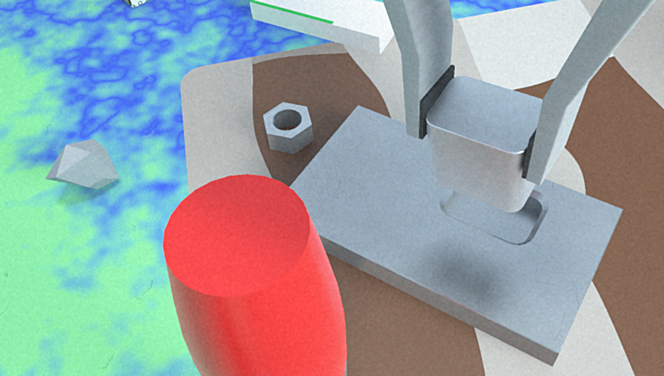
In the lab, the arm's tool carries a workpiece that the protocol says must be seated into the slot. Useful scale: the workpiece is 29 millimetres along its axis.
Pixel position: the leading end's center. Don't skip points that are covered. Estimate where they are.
[486, 173]

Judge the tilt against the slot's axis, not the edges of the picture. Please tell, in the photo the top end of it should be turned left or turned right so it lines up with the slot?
right

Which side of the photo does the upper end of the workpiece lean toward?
The left.

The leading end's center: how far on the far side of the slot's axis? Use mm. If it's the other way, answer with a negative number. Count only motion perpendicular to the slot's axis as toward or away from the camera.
-14

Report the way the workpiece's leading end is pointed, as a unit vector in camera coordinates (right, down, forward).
[0.19, 0.57, 0.80]

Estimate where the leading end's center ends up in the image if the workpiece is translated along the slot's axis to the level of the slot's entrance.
[475, 232]

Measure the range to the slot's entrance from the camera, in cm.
24.4 cm

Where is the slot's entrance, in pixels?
[493, 203]

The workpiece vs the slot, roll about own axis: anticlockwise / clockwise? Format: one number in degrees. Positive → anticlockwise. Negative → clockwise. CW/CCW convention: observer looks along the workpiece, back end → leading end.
-1

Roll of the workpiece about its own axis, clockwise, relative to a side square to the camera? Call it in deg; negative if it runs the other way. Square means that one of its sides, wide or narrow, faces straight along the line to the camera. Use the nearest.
26

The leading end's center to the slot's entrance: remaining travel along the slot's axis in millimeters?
33 mm

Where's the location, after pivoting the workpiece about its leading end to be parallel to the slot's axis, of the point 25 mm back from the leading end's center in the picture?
[496, 117]

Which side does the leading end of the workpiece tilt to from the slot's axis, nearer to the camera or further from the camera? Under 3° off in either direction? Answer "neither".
further

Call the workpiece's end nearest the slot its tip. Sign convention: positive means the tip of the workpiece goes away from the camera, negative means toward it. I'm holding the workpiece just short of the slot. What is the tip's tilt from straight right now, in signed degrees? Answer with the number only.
5

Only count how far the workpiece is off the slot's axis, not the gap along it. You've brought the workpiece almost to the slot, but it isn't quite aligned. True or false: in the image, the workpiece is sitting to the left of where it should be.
True

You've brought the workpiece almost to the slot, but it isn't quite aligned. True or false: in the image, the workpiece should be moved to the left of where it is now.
False

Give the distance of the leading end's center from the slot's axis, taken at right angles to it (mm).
15 mm
